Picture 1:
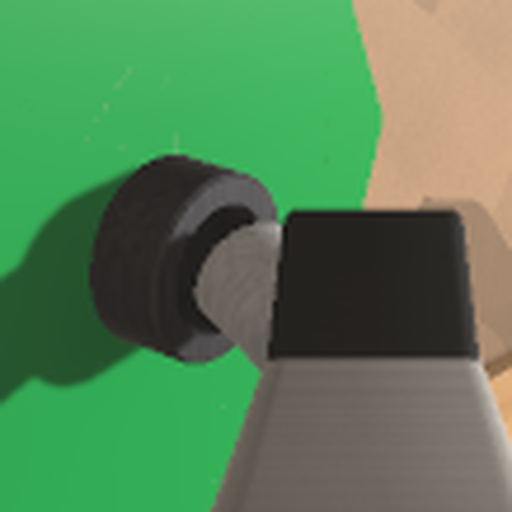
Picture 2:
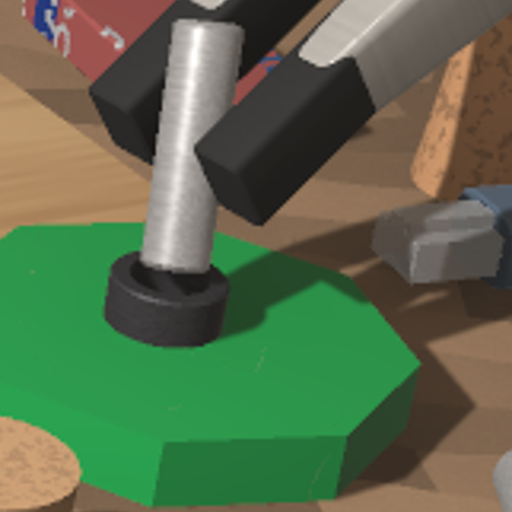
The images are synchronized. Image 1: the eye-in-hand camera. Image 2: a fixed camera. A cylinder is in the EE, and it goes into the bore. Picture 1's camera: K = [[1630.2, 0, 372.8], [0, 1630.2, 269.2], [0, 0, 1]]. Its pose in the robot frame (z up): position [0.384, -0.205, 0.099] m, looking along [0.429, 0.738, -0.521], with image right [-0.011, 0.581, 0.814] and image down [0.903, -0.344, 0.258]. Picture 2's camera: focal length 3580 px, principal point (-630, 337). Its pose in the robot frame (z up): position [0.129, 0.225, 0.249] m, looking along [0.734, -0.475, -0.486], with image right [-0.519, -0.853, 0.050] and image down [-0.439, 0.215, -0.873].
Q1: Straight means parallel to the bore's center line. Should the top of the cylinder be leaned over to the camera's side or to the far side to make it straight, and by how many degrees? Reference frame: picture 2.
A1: To the camera's side, 21.1 degrees.
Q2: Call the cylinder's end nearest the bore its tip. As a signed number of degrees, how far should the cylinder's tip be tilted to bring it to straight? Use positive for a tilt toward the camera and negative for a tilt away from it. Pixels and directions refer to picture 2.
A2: -21.1°
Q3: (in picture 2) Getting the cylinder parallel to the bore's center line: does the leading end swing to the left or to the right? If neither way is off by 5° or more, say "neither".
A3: neither
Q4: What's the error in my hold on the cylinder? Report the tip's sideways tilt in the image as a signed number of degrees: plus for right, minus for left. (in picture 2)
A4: 2.0°
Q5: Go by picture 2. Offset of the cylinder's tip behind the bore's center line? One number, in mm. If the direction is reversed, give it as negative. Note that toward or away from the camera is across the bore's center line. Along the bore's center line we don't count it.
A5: -1
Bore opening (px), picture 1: (221, 270)
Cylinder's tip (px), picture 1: (239, 265)
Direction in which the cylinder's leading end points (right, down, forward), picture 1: [-0.62, -0.57, 0.55]
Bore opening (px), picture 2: (170, 275)
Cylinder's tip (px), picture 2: (174, 268)
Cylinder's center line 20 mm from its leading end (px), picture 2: (194, 126)
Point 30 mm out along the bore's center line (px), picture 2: (205, 82)
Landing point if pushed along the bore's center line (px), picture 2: (172, 278)
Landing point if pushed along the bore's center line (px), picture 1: (224, 260)
